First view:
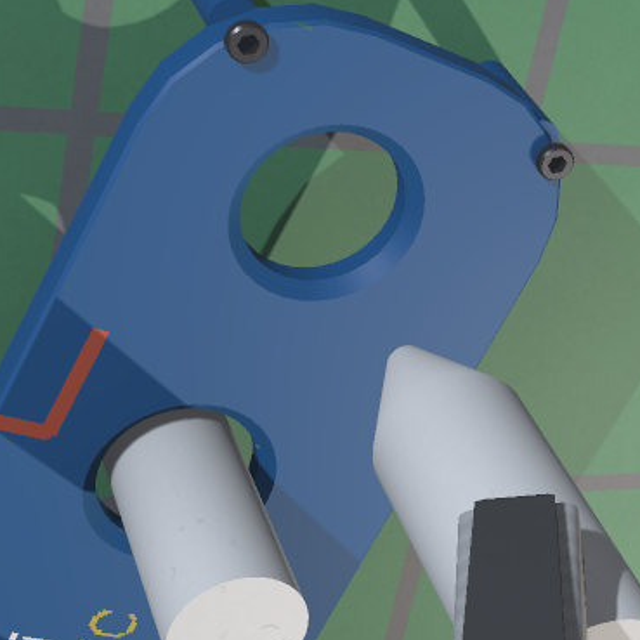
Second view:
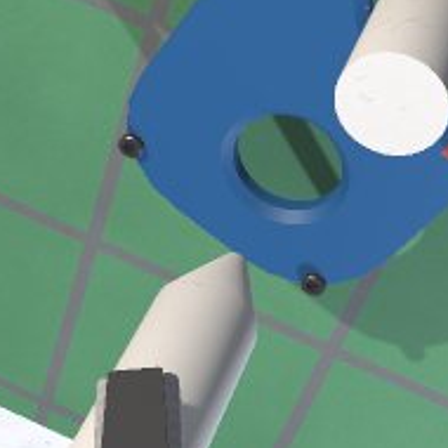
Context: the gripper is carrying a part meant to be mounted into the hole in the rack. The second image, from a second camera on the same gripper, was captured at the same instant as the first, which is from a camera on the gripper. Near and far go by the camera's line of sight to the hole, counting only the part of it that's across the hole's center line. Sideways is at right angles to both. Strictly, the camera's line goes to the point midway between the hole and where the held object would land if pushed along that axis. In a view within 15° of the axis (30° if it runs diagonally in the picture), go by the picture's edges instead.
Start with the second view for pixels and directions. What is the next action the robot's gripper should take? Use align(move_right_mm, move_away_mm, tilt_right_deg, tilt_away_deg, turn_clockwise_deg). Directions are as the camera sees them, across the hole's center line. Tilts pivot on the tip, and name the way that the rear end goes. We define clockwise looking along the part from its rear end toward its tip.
align(0.1, 1.3, 0, 0, 0)
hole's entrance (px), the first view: x=328, y=215
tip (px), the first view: x=405, y=361
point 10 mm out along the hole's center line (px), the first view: x=357, y=264
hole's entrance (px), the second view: x=284, y=168
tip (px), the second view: x=235, y=262
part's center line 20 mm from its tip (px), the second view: x=185, y=359
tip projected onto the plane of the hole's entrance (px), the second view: x=286, y=162
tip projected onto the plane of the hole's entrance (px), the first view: x=326, y=225
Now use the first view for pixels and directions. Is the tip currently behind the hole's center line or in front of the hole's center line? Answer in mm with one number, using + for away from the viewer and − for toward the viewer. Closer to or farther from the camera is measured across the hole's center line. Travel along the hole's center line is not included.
1.0
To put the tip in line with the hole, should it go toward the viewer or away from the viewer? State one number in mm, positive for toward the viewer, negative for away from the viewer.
1.0
